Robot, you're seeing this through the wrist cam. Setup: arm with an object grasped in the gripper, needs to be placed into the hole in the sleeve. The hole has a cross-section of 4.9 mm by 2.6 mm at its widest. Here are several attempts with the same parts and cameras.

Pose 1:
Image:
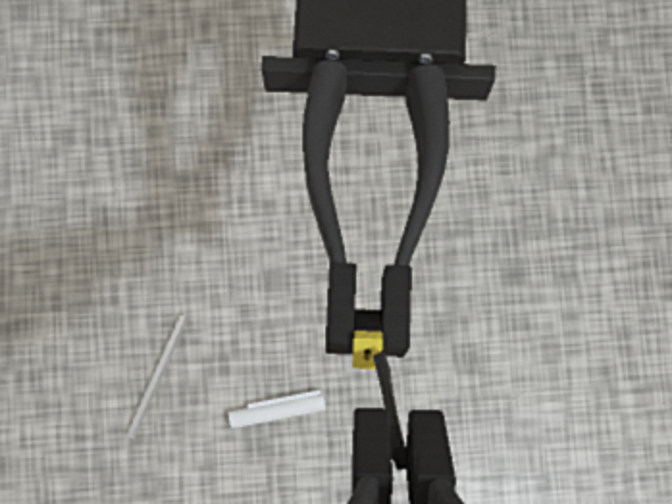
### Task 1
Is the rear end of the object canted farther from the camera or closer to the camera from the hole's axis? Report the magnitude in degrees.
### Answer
0°

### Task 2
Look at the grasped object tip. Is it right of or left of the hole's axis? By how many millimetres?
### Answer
4.4 mm right

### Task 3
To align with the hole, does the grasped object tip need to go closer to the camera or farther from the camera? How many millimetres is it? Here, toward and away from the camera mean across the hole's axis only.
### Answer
0.4 mm closer
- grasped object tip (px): (380, 355)

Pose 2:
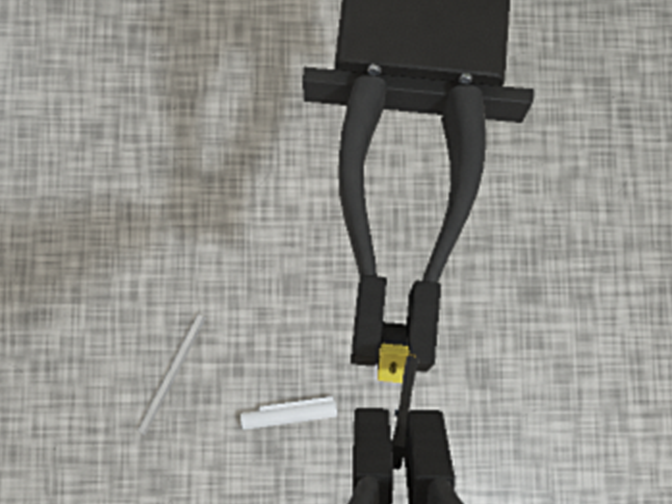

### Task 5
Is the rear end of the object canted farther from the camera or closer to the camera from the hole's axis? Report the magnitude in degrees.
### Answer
2° closer

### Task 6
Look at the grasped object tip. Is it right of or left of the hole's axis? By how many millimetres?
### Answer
6.5 mm right

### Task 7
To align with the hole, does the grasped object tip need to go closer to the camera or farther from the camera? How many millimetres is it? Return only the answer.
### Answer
3.7 mm farther
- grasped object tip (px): (412, 359)

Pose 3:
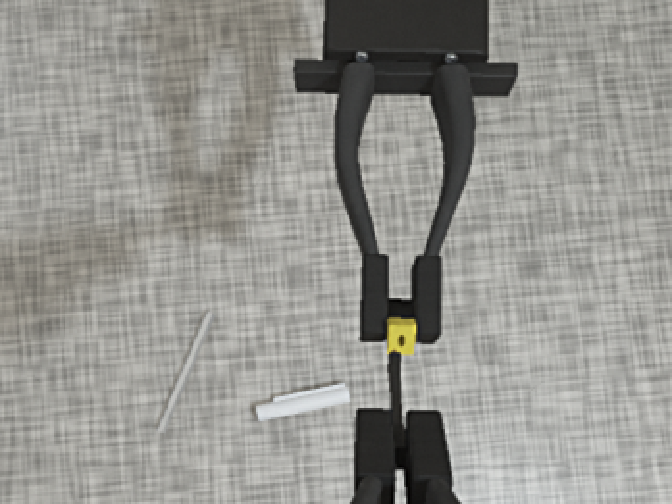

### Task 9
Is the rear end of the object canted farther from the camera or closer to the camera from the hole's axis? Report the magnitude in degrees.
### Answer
1° farther

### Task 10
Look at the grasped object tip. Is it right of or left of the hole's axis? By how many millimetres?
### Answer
3.1 mm left

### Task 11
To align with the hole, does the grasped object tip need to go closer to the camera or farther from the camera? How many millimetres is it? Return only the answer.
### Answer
2.5 mm farther
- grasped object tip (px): (393, 354)
